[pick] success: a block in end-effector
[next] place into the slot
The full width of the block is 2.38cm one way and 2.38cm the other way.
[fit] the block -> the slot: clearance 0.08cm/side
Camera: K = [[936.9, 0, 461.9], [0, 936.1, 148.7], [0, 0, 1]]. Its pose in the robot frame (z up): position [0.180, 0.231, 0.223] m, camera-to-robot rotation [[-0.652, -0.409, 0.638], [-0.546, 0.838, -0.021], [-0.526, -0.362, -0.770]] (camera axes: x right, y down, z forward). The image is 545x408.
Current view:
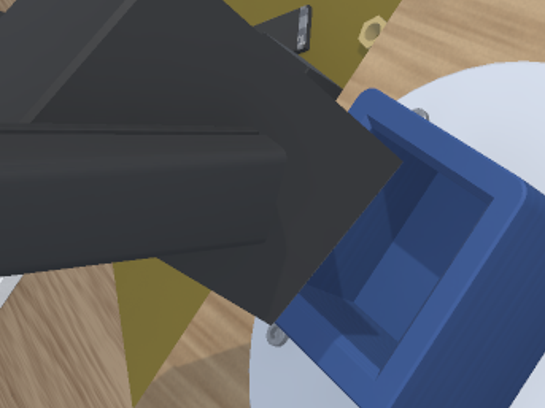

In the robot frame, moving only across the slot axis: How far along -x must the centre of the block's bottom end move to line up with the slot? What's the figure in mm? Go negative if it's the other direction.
-0.2
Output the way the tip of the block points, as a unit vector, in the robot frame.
[-0.14, 0.13, -0.98]
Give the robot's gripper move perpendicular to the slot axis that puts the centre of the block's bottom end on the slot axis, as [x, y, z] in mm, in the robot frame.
[0.2, -0.2, 0.0]
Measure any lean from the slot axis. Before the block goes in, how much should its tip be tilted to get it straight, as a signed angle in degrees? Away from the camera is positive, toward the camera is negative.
+7°
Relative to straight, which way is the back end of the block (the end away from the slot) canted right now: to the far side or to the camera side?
Far side
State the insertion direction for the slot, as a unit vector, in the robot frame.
[0.00, 0.00, -1.00]
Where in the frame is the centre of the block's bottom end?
x=294, y=204
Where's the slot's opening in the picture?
x=370, y=238
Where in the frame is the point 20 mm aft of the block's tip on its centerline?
x=175, y=116
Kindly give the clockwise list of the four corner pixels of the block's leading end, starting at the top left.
x=310, y=105, x=400, y=165, x=275, y=321, x=201, y=238
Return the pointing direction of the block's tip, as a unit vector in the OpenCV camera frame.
[0.53, 0.52, 0.66]
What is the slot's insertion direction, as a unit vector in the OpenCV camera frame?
[0.53, 0.36, 0.77]
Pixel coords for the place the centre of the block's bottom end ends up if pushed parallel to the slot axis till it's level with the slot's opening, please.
x=370, y=240
